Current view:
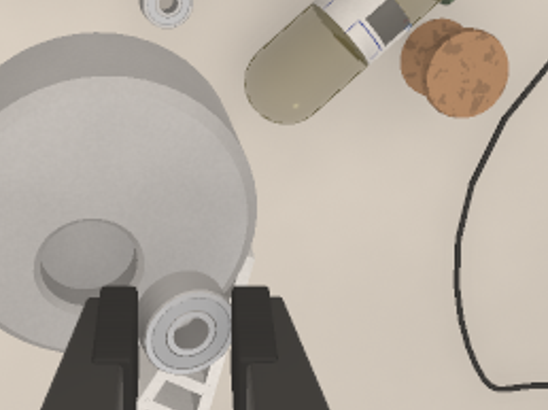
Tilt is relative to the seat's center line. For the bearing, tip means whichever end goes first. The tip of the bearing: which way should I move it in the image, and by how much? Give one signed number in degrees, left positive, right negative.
-10°
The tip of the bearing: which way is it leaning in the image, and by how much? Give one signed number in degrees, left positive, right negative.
10°
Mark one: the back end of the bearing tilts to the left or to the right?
right
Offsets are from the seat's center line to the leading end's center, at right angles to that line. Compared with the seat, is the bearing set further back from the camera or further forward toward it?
Further back
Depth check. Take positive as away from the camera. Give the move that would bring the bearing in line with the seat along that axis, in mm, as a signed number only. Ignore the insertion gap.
-5.5
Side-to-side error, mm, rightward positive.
13.8 mm
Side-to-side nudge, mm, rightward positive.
-13.8 mm
